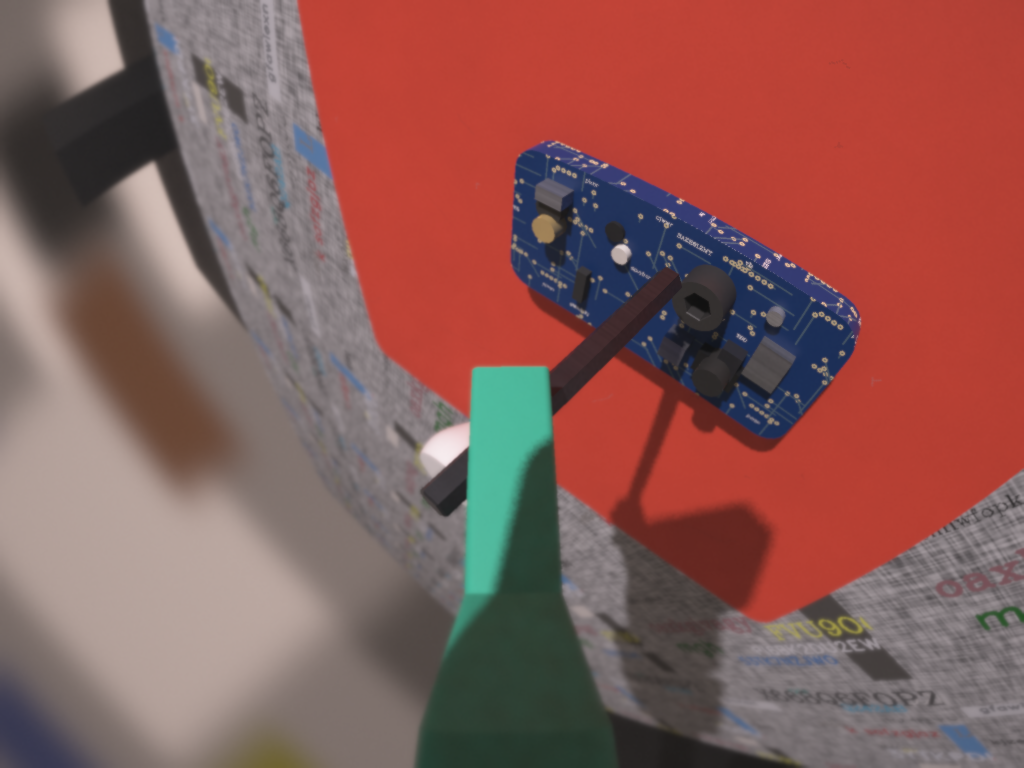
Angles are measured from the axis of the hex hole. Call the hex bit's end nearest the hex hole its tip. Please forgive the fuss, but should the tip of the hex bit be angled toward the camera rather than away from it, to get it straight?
No
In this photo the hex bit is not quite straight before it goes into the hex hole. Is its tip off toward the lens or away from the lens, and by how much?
Toward the lens, 4.3°
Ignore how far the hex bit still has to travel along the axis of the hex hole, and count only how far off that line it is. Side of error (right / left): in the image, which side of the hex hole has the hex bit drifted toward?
Left
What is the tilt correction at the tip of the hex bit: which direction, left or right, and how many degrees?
Left, 2.1°
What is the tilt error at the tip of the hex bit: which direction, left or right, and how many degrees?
Right, 2.1°
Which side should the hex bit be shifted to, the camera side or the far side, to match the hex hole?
The far side, 7.4 mm.
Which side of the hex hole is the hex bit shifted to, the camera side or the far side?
The camera side, 7.4 mm.
